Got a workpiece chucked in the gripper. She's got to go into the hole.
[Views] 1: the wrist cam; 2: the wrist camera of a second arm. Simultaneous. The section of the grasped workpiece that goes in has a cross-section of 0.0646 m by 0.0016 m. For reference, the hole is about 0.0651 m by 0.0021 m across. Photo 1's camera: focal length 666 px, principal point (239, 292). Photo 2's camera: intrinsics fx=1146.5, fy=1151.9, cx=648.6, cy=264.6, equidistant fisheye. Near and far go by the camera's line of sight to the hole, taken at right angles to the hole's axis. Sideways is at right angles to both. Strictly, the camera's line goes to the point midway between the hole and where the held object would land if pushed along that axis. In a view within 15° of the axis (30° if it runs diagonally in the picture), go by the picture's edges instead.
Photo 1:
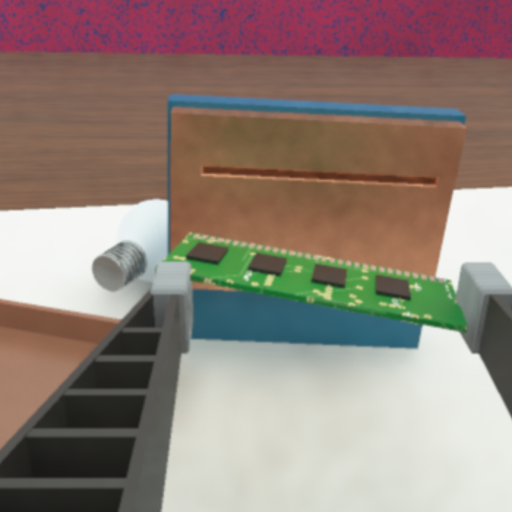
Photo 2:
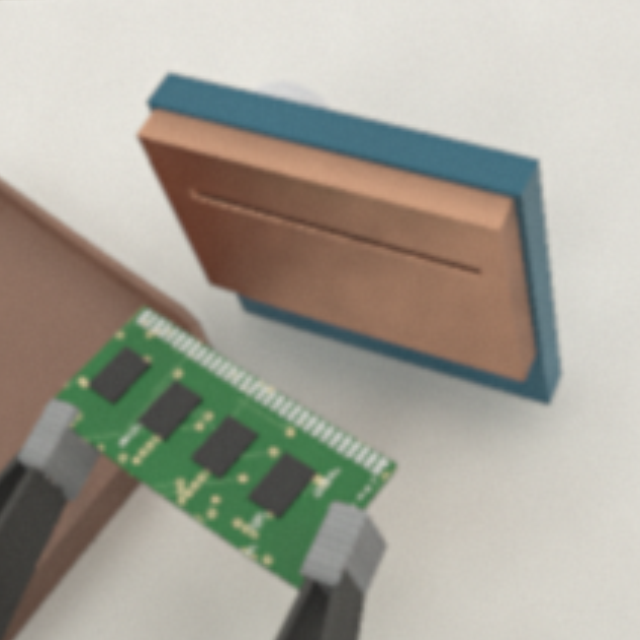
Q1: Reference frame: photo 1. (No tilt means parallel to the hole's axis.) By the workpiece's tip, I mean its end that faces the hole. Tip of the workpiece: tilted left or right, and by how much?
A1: Right by 7°

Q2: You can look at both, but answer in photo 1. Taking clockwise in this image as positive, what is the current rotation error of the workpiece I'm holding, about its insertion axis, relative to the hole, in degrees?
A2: +4°

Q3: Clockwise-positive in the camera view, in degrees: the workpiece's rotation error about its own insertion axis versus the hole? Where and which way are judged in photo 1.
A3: 4°

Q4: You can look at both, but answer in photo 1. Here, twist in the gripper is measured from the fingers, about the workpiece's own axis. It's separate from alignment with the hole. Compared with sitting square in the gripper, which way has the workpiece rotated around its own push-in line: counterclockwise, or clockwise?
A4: It has rotated clockwise, by 8 degrees.

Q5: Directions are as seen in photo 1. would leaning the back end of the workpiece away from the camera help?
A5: yes

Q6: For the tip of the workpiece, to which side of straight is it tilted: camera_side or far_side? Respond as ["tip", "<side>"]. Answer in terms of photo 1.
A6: ["tip", "far_side"]

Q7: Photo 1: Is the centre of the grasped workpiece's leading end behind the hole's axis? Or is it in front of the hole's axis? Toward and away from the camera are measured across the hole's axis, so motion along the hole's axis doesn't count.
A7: Behind
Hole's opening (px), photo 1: (319, 176)
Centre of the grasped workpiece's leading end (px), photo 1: (317, 258)
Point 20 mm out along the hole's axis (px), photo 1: (328, 200)
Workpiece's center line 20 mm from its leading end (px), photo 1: (310, 284)
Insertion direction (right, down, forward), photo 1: [0.00, -0.46, 0.89]
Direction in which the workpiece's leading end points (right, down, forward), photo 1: [0.18, -0.33, 0.93]
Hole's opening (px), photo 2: (327, 231)
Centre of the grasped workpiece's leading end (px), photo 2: (262, 383)
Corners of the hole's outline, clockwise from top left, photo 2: (193, 190), (476, 269), (477, 275), (196, 197)
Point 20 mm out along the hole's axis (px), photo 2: (280, 313)
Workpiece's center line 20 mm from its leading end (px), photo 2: (196, 457)
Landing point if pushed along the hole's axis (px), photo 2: (328, 263)
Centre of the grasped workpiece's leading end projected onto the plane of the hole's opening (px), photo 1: (306, 215)
